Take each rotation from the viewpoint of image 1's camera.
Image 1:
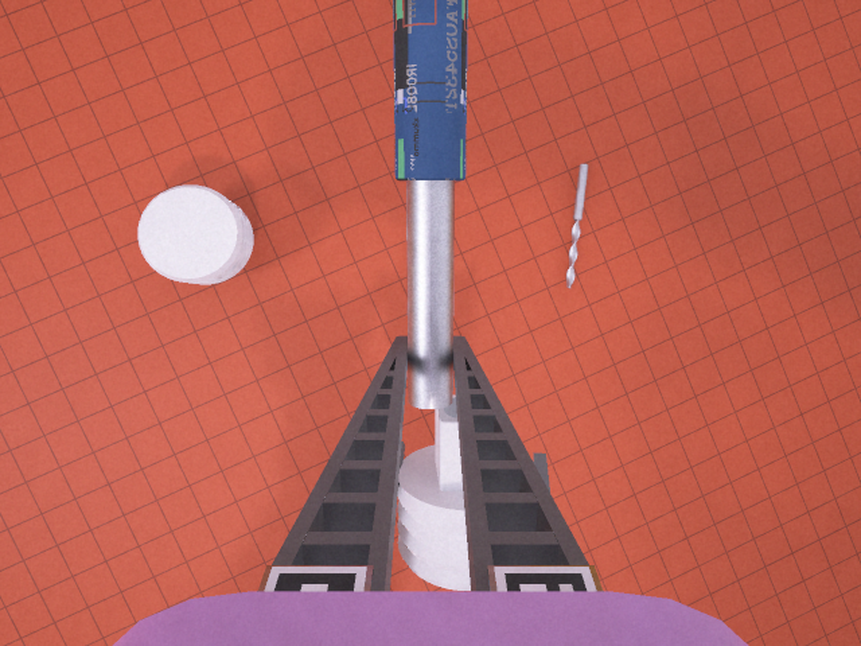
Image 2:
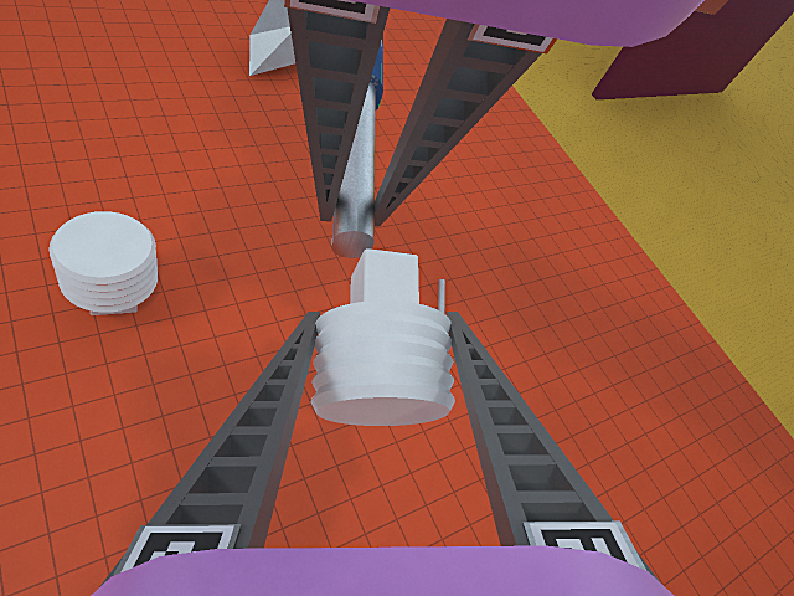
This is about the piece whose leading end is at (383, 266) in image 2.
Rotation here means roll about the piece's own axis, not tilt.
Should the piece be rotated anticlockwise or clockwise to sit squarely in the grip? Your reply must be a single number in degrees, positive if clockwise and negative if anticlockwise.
+15
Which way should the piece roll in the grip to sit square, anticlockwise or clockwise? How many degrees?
15° clockwise
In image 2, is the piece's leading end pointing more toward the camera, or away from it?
away
